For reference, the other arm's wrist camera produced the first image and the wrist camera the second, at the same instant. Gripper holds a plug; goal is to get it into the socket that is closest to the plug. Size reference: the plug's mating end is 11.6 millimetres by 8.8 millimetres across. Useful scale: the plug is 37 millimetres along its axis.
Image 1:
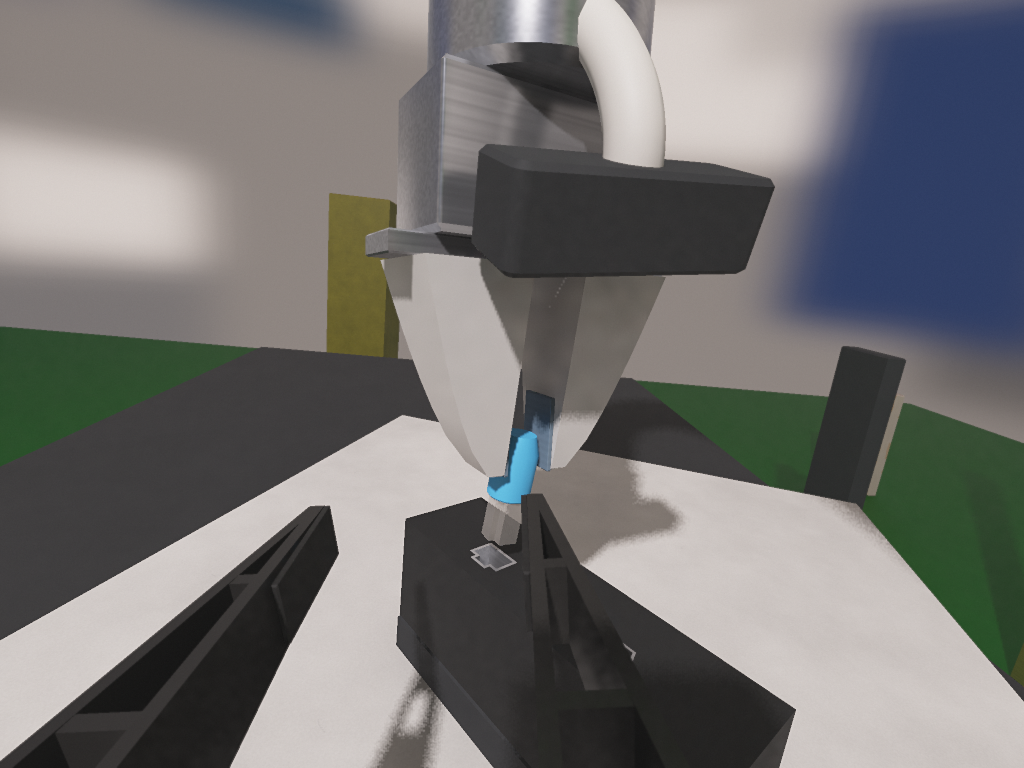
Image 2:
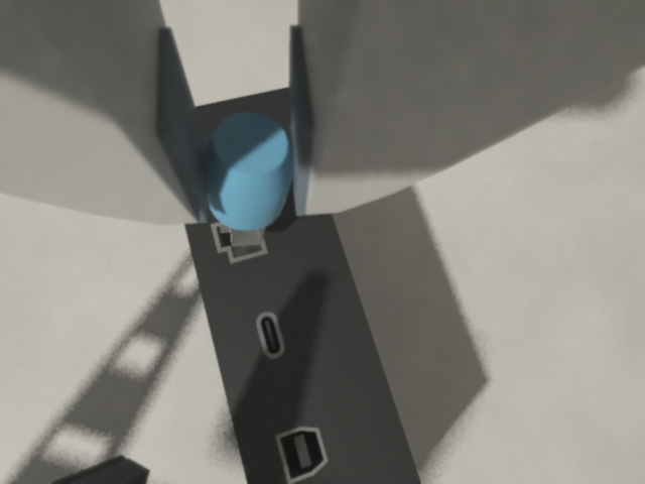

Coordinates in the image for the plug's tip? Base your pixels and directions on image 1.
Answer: [498, 536]
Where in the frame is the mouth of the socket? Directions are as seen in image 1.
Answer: [493, 556]
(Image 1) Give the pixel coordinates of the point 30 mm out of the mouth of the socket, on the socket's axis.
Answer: [502, 475]
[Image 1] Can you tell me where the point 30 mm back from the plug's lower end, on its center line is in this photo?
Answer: [516, 452]
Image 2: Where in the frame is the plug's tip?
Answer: [244, 221]
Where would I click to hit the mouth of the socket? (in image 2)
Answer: [241, 231]
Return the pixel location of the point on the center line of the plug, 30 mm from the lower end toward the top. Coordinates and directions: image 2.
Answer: [249, 163]
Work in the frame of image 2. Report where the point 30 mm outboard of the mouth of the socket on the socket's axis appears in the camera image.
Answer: [226, 182]
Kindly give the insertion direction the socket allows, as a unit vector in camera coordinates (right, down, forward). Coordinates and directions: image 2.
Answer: [-0.10, 0.27, 0.96]
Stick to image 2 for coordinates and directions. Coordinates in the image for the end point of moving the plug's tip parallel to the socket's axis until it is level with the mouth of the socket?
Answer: [247, 230]
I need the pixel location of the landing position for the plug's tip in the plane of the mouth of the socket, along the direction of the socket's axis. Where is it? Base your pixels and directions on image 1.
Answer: [496, 555]
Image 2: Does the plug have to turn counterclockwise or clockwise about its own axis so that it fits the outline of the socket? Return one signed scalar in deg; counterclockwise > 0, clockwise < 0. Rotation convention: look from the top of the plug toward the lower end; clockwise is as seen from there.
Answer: 11.2
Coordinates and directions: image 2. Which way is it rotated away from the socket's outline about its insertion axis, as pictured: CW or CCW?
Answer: CW
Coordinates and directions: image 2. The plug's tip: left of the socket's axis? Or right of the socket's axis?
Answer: right
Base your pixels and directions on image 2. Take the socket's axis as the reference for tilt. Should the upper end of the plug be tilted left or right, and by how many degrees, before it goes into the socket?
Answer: Left, 6.1 degrees
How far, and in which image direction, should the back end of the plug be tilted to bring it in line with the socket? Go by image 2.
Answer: 6.1° to the left
